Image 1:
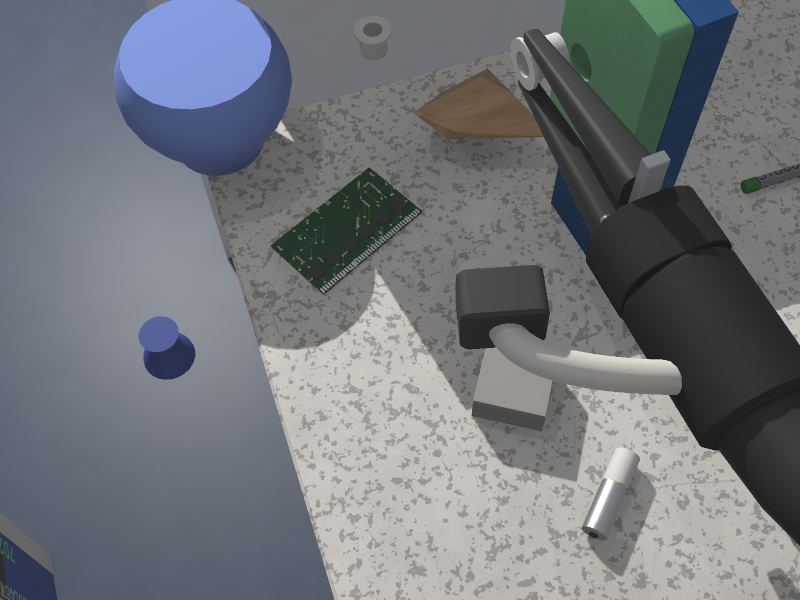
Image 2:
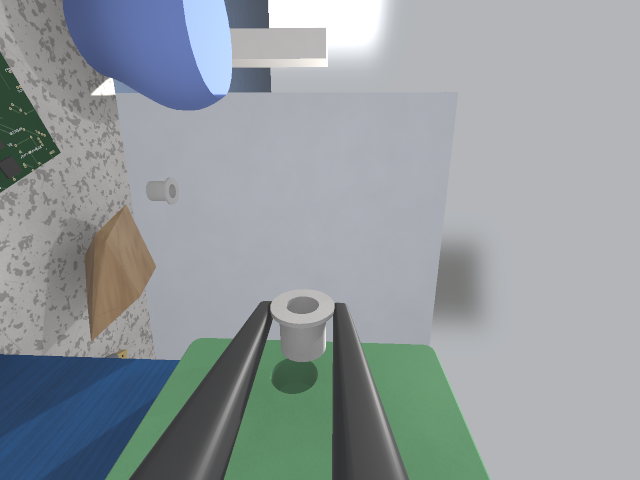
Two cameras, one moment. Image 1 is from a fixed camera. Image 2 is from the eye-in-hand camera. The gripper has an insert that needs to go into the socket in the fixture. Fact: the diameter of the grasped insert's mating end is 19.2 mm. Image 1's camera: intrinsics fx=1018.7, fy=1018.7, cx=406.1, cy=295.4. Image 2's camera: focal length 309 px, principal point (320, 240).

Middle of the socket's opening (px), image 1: (581, 62)
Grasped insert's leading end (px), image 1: (559, 51)
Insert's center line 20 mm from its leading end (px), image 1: (523, 64)
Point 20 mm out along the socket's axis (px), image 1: (545, 76)
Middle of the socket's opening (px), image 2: (294, 374)
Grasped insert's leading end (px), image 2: (303, 346)
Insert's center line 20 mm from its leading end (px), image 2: (302, 305)
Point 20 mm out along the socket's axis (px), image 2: (292, 335)
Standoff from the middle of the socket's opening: 7.5 mm
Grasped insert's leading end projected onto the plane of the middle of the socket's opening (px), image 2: (303, 360)
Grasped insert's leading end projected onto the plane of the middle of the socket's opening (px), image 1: (573, 46)

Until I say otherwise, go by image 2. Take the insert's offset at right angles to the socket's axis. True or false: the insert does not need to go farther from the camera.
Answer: True

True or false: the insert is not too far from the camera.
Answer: False

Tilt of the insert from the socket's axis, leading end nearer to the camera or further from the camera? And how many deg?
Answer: Nearer, 2 deg

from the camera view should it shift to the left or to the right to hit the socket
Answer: to the left

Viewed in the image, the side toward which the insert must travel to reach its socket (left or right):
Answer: Left
